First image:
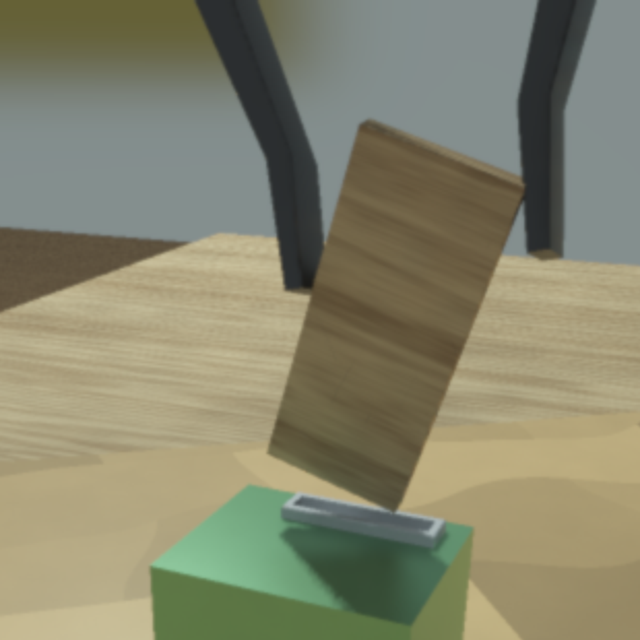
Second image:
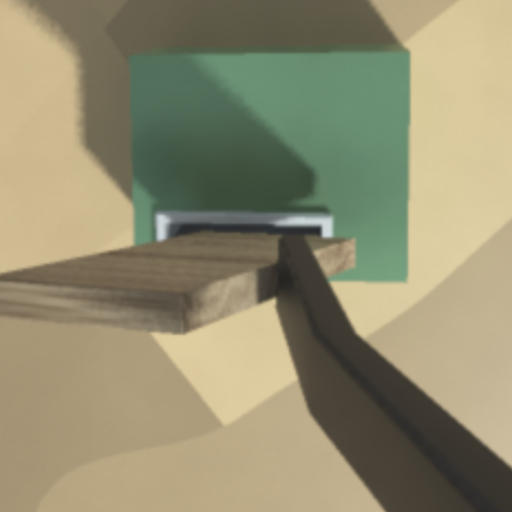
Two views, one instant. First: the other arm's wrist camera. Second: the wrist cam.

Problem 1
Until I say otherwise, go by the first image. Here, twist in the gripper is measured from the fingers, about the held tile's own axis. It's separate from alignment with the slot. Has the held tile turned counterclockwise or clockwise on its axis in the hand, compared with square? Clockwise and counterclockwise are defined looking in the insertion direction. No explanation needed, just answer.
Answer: clockwise

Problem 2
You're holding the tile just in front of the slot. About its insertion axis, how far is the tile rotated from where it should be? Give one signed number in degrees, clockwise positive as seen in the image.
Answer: -2°

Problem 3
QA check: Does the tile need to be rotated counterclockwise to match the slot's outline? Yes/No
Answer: No

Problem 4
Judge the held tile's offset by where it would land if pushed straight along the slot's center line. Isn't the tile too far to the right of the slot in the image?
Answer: No

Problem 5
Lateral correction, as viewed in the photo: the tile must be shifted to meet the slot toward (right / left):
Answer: Right

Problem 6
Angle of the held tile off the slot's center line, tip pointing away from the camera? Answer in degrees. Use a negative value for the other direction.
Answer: +13

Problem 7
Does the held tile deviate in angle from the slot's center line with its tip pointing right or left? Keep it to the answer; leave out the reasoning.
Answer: left

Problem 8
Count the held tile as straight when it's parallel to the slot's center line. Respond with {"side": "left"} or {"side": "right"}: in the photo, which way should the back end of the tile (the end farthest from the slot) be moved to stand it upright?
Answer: {"side": "left"}

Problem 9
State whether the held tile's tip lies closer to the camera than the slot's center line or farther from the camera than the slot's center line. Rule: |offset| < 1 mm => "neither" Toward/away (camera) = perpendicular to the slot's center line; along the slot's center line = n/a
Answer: farther

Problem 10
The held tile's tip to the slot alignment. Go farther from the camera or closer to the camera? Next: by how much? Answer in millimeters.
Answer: closer, 3.3 mm
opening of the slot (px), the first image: (362, 512)
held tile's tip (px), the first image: (333, 478)
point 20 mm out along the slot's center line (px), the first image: (366, 440)
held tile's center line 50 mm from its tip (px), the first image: (391, 307)
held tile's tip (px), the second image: (276, 248)
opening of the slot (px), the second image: (242, 237)
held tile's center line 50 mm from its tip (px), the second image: (178, 275)
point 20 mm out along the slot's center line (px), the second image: (234, 258)
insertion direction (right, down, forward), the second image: [0.19, -0.15, 0.97]
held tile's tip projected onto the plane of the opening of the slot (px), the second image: (278, 240)
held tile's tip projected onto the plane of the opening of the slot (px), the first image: (333, 506)
